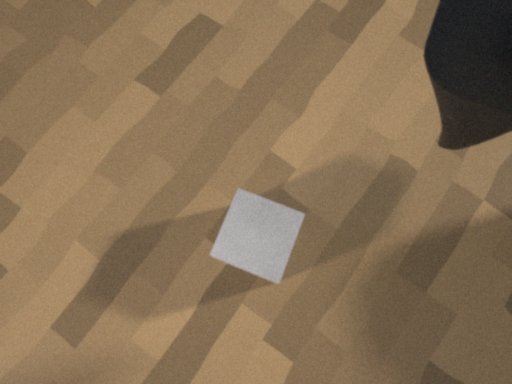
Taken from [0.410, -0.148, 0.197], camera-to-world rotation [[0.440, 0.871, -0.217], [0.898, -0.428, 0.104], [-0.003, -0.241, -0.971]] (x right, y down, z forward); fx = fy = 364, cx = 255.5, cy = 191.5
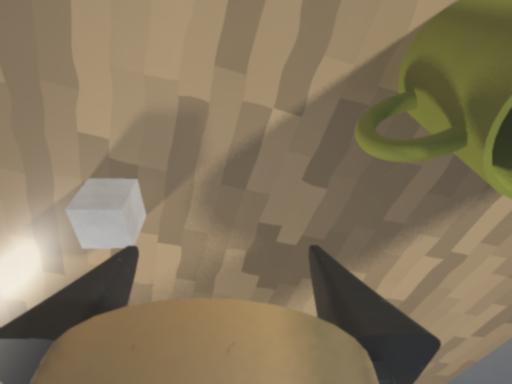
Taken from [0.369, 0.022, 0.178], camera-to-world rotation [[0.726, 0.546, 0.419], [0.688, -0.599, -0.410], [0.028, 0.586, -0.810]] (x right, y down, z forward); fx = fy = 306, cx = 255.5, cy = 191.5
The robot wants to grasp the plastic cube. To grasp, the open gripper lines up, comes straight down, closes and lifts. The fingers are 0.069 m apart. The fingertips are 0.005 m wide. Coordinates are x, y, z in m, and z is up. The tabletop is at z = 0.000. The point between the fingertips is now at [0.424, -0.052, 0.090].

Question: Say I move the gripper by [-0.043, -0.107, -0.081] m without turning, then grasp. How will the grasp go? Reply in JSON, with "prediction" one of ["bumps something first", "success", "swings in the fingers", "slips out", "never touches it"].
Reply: {"prediction": "bumps something first"}

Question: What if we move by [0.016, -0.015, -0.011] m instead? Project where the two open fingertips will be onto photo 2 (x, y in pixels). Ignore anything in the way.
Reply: [158, 265] and [302, 265]

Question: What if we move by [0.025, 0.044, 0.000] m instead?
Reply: [259, 220] and [437, 220]

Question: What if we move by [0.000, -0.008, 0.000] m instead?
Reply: [128, 259] and [295, 258]

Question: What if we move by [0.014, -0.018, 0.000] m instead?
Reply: [144, 284] and [298, 283]

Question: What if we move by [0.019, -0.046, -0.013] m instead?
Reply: [131, 293] and [262, 292]

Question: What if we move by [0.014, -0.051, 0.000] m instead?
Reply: [109, 317] and [249, 316]

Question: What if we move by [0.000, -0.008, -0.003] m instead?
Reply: [130, 254] and [293, 253]
